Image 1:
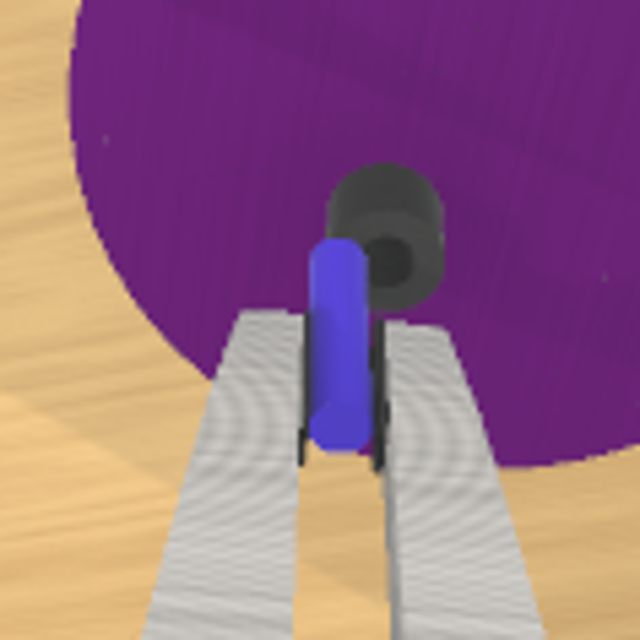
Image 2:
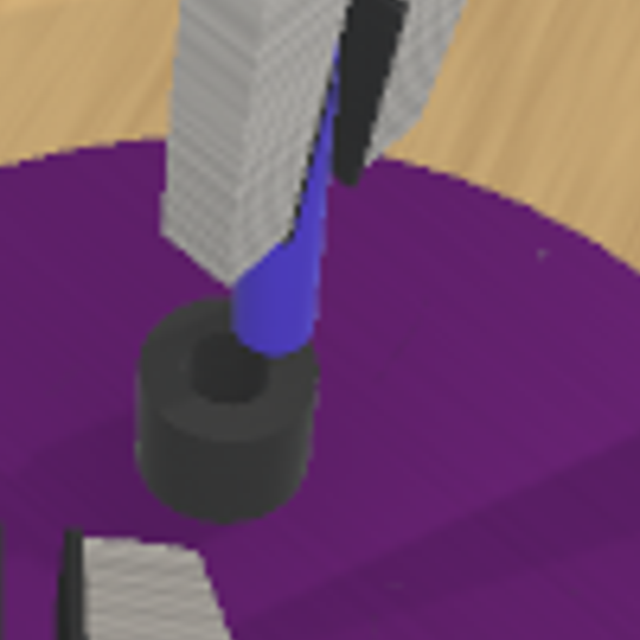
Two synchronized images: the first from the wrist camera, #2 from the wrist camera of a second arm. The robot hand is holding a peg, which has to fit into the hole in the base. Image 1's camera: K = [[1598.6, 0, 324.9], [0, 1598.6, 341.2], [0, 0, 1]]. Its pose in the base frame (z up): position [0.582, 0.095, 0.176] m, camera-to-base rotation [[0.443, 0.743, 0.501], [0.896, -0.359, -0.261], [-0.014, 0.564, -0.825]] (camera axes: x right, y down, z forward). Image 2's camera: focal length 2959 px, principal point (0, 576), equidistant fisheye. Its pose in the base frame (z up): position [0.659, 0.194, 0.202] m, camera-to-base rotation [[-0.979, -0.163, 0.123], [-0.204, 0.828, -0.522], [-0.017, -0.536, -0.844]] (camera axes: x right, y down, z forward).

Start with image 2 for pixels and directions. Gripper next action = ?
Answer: Move the peg 3.2 mm to the left and 4.7 mm nearer to the camera. Then guide it straight in.

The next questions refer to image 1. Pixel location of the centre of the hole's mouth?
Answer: (385, 262)

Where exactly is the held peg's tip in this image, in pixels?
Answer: (337, 261)

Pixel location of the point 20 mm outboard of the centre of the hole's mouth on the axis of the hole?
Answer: (388, 359)

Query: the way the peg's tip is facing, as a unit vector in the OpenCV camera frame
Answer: [0.00, -0.57, 0.82]

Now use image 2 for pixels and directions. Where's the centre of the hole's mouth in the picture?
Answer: (228, 368)

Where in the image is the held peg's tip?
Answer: (273, 321)

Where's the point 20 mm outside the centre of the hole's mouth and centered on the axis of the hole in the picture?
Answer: (241, 206)

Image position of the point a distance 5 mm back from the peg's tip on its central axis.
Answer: (276, 283)

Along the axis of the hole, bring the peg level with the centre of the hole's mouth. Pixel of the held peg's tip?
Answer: (273, 324)

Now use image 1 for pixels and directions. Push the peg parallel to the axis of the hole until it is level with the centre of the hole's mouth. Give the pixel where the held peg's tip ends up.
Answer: (337, 260)
